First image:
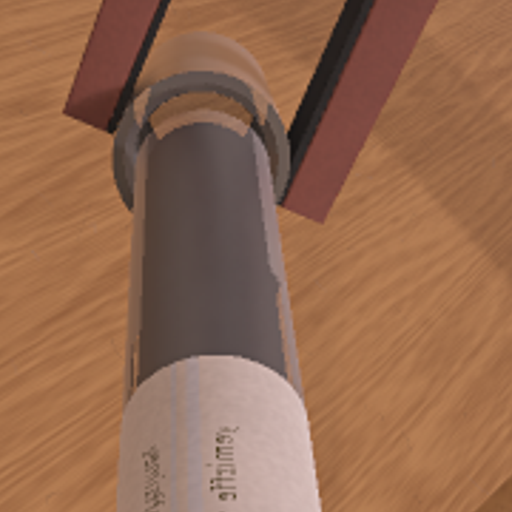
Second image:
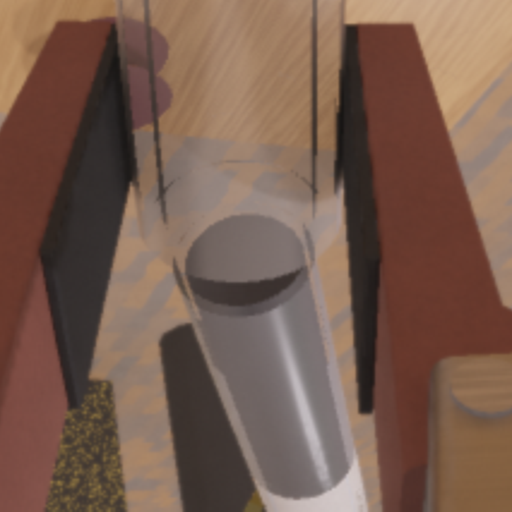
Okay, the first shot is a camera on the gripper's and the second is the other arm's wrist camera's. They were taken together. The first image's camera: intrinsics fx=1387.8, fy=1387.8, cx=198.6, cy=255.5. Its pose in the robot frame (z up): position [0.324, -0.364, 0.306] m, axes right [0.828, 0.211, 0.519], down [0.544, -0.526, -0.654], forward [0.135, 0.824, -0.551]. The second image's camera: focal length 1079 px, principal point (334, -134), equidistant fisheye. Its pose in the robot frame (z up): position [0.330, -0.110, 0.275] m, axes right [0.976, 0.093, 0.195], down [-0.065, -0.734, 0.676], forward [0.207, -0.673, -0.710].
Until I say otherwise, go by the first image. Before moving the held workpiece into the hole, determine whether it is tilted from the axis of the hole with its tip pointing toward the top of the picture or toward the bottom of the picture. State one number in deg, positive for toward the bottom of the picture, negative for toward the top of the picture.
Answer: -15

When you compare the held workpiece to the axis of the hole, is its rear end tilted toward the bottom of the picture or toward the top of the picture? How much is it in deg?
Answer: Down, 15°

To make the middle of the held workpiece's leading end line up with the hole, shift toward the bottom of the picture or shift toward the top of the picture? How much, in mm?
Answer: 0.0 mm

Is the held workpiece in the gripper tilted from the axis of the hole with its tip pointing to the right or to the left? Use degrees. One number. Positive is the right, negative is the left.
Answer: -1
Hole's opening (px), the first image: (201, 160)
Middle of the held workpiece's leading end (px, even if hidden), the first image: (202, 168)
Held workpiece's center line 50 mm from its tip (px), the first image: (213, 406)
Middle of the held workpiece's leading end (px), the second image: (241, 252)
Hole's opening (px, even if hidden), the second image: (238, 213)
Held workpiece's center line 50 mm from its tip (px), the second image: (297, 440)
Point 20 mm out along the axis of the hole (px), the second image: (245, 339)
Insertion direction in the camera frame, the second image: [0.01, -0.93, -0.36]
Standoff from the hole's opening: 5.7 mm
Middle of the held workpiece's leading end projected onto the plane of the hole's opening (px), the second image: (240, 213)
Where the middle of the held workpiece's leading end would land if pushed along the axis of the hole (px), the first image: (202, 160)

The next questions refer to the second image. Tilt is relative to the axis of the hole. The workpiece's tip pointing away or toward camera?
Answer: toward
